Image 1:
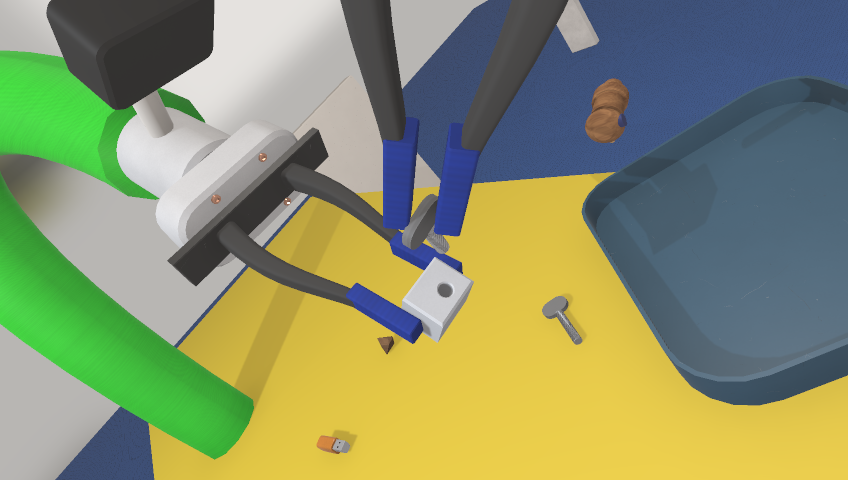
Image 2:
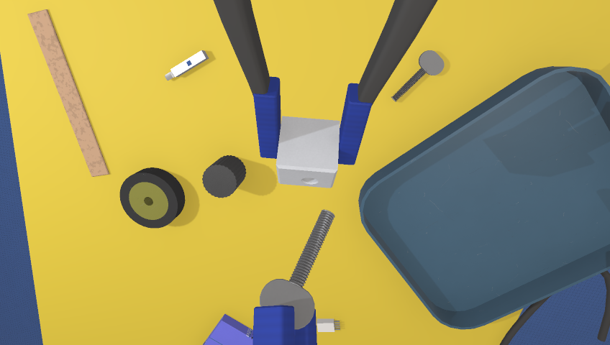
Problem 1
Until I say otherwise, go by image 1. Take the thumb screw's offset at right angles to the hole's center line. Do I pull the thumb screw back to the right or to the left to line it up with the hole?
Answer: right

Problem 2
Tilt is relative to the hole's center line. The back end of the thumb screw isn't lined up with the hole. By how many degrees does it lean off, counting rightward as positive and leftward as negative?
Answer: -12.1°

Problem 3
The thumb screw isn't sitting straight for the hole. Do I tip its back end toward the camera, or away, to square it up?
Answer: Away

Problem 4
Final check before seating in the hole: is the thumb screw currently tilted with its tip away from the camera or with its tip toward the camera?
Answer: It is tilted with its tip 17.5° away from the camera.

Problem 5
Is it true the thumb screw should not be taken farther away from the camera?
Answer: Yes

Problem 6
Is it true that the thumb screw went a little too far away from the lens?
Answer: Yes
